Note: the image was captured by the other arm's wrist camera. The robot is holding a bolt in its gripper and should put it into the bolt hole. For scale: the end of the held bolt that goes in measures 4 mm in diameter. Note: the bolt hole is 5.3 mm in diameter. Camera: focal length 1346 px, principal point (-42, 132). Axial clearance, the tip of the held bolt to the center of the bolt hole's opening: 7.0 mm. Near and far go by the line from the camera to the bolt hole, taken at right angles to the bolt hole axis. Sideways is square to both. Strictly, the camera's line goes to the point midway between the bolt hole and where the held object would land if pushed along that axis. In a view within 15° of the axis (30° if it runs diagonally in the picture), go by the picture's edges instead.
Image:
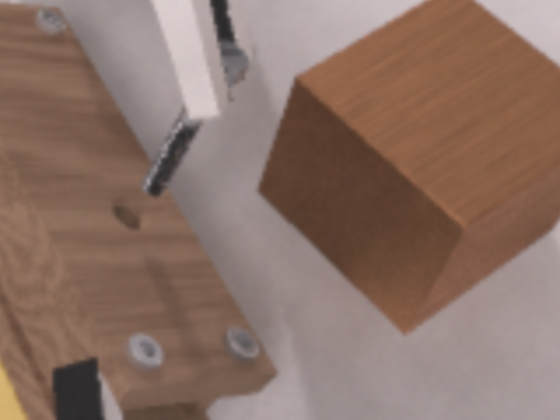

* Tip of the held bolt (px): (151, 189)
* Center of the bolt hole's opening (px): (130, 214)
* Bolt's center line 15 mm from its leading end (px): (190, 120)
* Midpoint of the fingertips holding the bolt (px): (223, 92)
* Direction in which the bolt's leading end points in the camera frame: [-0.33, 0.75, 0.57]
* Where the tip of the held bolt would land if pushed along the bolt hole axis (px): (129, 216)
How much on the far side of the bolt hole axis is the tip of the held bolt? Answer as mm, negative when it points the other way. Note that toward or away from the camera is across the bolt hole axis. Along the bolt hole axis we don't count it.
-0.6
